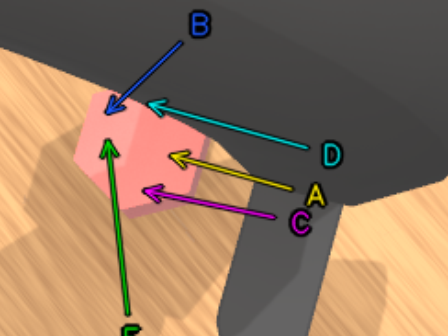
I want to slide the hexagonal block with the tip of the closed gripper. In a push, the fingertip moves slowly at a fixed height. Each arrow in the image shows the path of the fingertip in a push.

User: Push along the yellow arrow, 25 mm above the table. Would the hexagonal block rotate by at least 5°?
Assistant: No
